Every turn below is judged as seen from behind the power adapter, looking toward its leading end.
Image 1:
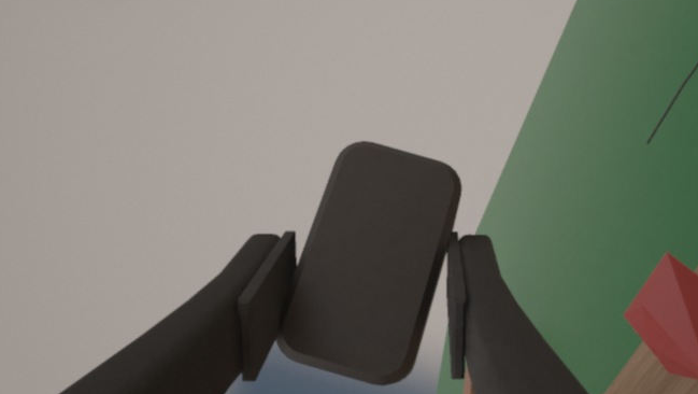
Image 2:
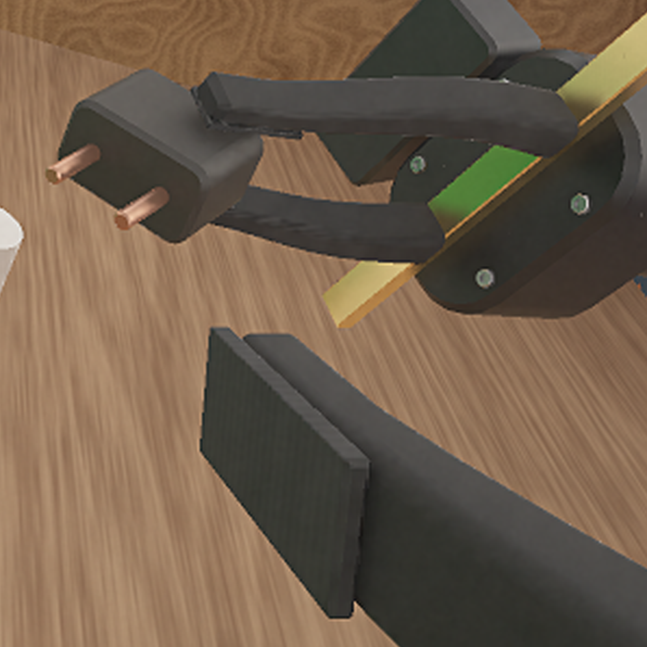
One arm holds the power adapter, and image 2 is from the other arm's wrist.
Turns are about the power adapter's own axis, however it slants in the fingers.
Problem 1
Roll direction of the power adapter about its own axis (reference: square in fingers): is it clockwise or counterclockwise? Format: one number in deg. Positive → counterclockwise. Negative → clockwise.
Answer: -16
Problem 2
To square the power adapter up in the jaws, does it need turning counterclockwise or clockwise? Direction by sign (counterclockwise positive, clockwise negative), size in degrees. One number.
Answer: 16
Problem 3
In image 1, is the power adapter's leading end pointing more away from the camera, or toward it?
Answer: Away
